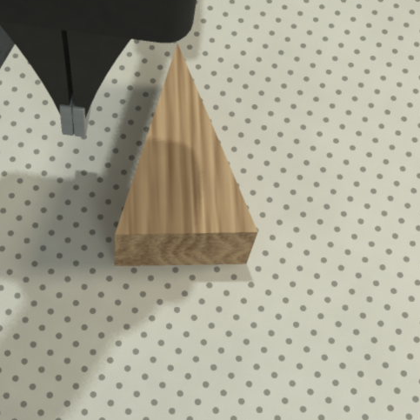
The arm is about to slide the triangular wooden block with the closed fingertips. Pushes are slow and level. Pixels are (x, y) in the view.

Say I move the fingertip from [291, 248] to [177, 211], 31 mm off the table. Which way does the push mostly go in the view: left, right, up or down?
left

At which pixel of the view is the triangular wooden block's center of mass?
[180, 185]

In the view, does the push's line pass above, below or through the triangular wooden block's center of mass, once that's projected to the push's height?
Below it

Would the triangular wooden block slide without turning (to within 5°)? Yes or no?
No
